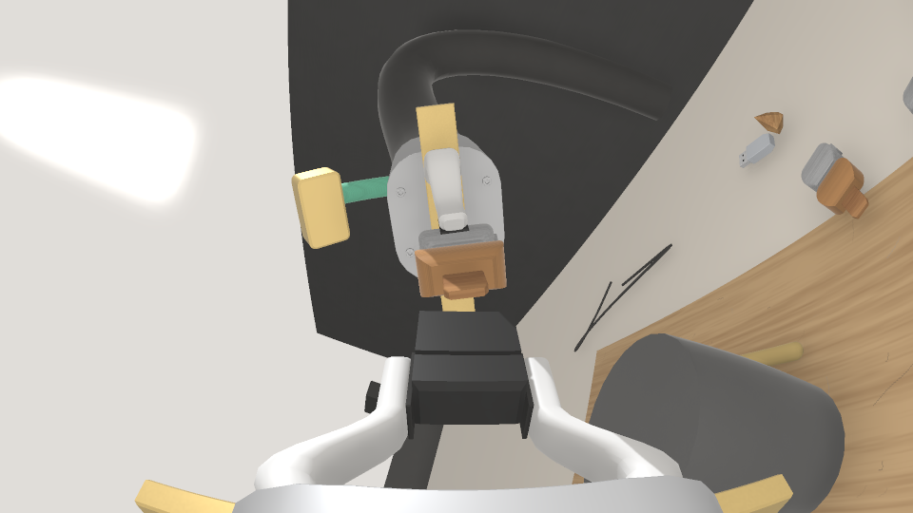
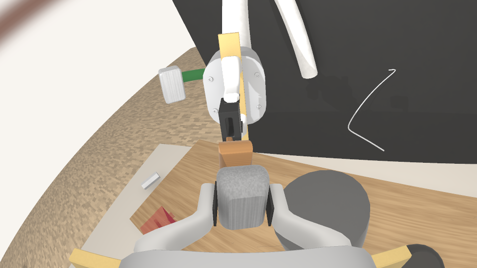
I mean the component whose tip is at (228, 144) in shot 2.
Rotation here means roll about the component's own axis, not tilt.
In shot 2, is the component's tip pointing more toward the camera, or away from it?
away
